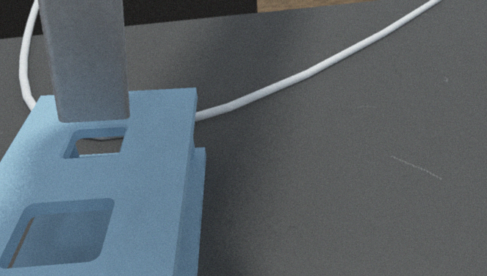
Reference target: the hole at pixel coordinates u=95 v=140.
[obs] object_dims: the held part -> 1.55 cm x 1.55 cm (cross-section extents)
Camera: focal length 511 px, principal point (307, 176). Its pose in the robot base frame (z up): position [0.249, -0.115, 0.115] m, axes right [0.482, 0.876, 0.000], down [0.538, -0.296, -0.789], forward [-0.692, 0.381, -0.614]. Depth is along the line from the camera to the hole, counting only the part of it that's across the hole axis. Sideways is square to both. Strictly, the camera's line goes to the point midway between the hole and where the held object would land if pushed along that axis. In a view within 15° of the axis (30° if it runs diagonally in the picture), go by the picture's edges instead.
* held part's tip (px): (93, 102)
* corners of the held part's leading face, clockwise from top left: (57, 87), (124, 85), (130, 119), (58, 123)
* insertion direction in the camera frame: [0.00, 0.79, 0.61]
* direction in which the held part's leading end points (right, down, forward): [-0.16, 0.76, 0.63]
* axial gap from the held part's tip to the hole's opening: 24.2 mm
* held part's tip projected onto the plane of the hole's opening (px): (116, 182)
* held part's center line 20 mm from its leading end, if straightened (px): (69, 21)
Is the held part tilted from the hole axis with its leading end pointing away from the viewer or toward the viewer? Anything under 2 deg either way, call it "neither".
away
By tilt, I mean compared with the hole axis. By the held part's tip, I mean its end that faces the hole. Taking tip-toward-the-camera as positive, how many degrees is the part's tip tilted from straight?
-5 degrees
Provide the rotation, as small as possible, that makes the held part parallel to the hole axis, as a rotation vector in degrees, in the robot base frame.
[7, -6, 0]
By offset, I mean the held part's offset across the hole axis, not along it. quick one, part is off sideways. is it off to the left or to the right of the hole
to the right
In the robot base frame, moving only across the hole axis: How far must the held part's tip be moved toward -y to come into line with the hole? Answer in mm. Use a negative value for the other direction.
1.2
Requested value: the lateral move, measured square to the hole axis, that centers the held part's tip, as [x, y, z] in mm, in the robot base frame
[-23.5, -1.2, 0.0]
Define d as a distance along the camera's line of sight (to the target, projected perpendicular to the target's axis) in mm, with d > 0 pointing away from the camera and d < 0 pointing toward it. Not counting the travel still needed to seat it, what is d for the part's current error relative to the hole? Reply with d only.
-23.4
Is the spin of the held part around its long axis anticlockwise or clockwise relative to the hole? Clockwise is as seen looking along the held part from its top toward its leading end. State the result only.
anticlockwise
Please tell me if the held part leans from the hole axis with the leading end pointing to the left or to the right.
left
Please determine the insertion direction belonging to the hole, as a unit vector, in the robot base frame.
[0.00, 0.00, -1.00]
